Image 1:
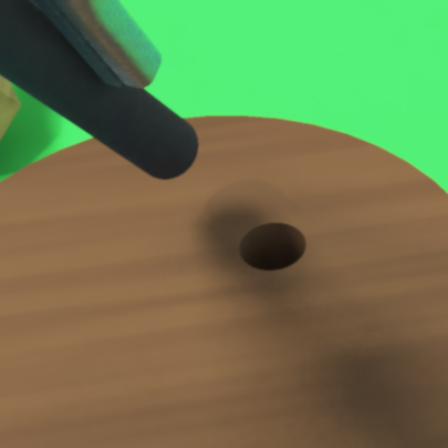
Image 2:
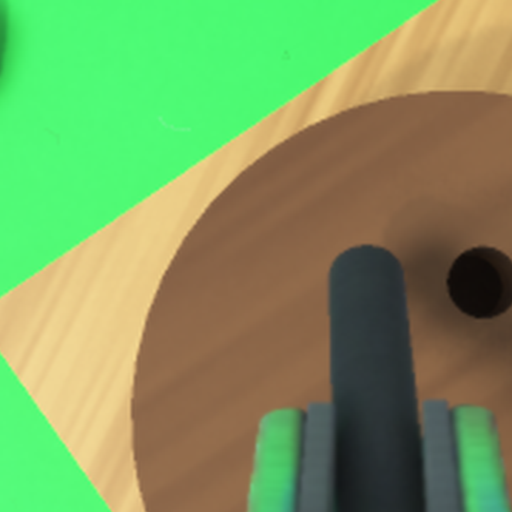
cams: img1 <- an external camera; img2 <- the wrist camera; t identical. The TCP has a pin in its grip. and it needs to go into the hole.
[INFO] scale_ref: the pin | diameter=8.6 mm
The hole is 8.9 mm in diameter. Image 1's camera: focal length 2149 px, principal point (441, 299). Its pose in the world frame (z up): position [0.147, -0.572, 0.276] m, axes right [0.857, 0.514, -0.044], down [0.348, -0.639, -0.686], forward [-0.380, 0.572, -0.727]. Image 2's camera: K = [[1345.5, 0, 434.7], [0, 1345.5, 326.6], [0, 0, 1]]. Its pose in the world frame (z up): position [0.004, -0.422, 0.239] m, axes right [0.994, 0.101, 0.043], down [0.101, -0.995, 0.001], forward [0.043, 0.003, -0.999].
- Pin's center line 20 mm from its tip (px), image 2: (373, 381)
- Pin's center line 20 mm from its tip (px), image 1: (109, 105)
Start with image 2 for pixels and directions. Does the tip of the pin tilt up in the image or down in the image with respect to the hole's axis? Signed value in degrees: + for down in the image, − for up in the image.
-33.6
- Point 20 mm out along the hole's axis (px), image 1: (256, 134)
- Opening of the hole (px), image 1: (272, 246)
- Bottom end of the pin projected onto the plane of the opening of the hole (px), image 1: (180, 216)
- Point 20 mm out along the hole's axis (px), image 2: (497, 276)
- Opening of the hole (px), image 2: (483, 282)
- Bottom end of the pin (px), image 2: (366, 277)
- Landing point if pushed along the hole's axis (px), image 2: (367, 281)
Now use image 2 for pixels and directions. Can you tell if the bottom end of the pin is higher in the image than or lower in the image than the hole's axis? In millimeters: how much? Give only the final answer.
0 mm
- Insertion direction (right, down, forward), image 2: [-0.04, 0.00, 1.00]
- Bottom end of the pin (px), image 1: (167, 147)
